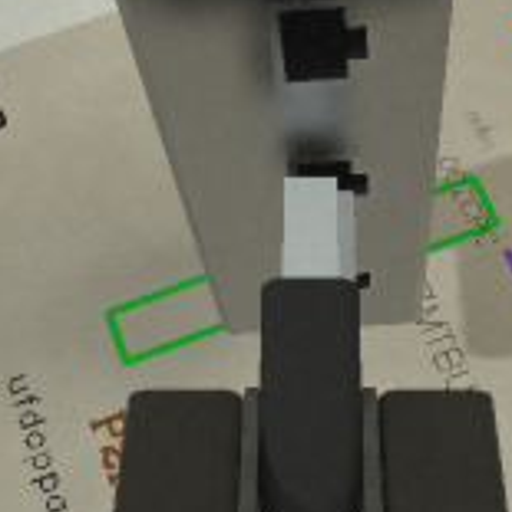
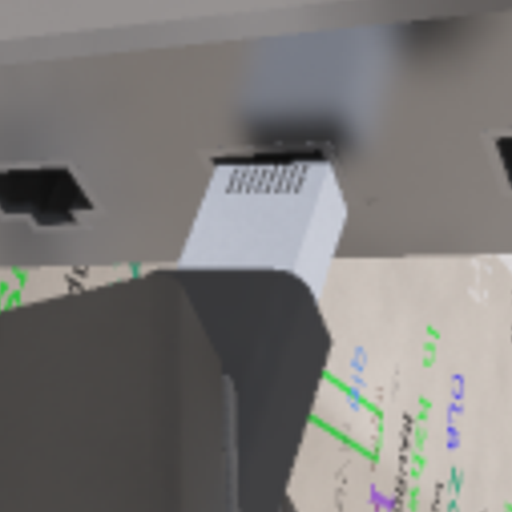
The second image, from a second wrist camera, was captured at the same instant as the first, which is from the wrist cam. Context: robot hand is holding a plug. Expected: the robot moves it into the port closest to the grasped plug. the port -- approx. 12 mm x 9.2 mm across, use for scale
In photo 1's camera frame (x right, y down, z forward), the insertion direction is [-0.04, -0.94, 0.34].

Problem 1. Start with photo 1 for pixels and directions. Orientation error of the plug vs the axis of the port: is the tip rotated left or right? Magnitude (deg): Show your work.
Tip at (310, 199)
30 mm back along its center line: (310, 418)
If it were straight, that would be at (321, 418)
The difference has a component of 10.7 px left
At about 8.35 px/mm, that's 10.7 / 8.35 = 1.3 mm
Its tail end leans asin(1.3 / 30) = 2° that way, so its tip points right
So: right, 2 degrees
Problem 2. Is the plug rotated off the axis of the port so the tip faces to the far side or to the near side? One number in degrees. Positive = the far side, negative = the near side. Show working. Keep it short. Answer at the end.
If it were straight, the plug would be seen about 60° from end-on
It's seen about 60° from end-on
Its tail end leans 60 - 60 = 0°
So: 0
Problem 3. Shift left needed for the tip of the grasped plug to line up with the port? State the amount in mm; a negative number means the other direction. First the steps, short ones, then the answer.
Tip at (310, 199), port at (325, 186)
Gap along the axis ≈ 3.2 mm
Pushed straight in, it lands at (309, 178)
Its miss has a component of 15.9 px left
Scale that way ≈ 7.63 px/mm
Offset = 15.9 / 7.63 = 2.1 mm
So: -2.1
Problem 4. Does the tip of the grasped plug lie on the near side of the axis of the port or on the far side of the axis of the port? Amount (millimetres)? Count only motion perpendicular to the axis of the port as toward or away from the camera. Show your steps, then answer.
Photo 1: tip at (310, 199), port at (325, 186)
Photo 2: tip at (282, 186), port at (276, 177)
Let g be the gap along the axis, d the offset away from photo 1's camera, and s the offset to the right in photo 1
s ≈ -2.1 mm
In photo 1 it looks 1.6 mm out along the axis: 0.86 g + 0.51 d = 1.6
In photo 2 it looks 0.9 mm across the axis (right is positive): -0.86 d + 0.52 s = 0.9
Solving: g = 3.2 mm, d = -2.3 mm
So: near side, 2.3 mm
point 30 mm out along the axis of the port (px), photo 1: (337, 398)
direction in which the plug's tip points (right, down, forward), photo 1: [0.00, -0.94, 0.34]
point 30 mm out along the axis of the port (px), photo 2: (191, 430)
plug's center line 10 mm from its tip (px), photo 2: (254, 265)
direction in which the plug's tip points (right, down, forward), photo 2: [0.30, -0.81, 0.51]
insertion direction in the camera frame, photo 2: [0.29, -0.83, 0.48]
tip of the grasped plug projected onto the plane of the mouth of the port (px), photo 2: (291, 161)
